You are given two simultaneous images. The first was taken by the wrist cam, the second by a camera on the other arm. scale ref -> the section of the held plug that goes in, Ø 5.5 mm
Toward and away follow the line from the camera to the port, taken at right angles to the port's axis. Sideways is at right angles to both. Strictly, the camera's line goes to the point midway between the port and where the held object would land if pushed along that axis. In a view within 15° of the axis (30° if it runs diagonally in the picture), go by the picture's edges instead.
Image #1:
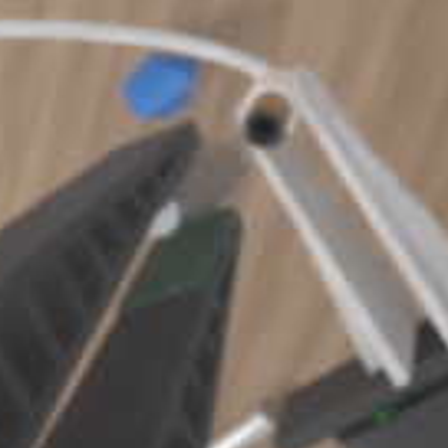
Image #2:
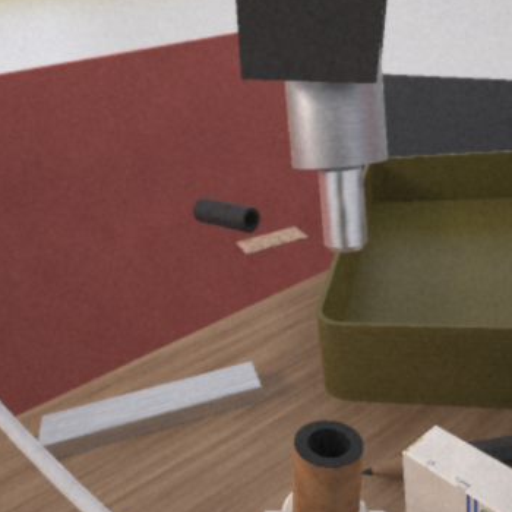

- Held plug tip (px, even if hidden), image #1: (236, 152)
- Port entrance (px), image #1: (263, 129)
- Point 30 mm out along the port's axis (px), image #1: (239, 182)
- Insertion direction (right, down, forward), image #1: [0.02, -0.28, 0.96]
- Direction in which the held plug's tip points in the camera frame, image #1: [0.20, -0.20, 0.96]
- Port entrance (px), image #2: (328, 443)
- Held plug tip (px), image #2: (346, 248)
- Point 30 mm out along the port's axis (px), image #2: (338, 234)
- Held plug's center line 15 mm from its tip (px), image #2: (337, 130)
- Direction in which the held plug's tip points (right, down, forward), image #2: [0.10, 0.98, 0.17]
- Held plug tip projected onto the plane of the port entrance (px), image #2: (337, 420)
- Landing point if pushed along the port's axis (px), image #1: (257, 107)
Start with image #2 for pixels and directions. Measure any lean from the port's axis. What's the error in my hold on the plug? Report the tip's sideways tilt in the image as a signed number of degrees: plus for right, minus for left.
7°
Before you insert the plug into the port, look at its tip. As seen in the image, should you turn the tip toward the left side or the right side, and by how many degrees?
The left side, 7 degrees
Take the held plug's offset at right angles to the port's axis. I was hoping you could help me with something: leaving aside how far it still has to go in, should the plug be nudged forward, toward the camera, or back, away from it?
forward
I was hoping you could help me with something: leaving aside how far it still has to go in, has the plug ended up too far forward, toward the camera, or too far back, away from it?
back
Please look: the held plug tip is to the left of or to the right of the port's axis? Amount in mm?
Right, 1.1 mm
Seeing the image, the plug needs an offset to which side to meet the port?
The left
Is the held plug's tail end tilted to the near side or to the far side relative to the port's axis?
Far side
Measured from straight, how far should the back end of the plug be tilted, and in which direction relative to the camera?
9°, toward the camera
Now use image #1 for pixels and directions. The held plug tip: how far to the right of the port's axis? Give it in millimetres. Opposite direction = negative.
-3.0
